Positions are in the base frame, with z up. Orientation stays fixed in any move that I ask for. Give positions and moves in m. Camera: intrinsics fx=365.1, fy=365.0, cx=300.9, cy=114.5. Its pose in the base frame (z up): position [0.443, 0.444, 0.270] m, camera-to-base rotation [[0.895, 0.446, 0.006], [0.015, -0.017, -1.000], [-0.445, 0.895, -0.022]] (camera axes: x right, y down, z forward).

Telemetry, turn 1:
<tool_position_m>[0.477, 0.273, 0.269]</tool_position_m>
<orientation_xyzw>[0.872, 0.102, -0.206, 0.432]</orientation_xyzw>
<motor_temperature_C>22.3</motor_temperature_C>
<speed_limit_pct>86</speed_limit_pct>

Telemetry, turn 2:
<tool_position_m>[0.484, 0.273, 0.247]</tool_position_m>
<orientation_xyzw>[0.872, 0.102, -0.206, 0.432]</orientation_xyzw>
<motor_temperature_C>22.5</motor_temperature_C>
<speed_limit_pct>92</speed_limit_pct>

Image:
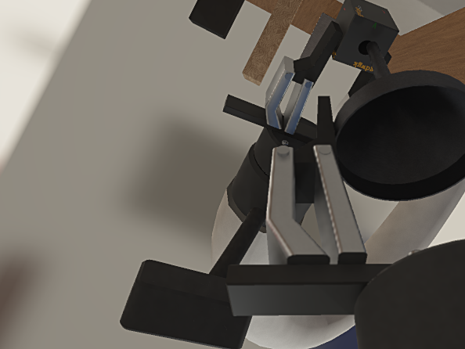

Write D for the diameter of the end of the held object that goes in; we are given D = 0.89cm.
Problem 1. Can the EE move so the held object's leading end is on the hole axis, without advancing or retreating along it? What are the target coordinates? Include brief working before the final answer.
Now at [0.484, 0.273, 0.247]
Move by [-0.001, -0.002, 0.003]
x: 0.484 - 0.001 = 0.483
y: 0.273 - 0.002 = 0.271
z: 0.247 + 0.003 = 0.250
Final answer: [0.483, 0.271, 0.250]
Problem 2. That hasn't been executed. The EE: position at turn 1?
[0.477, 0.273, 0.269]
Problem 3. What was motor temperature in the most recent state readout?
22.5 C
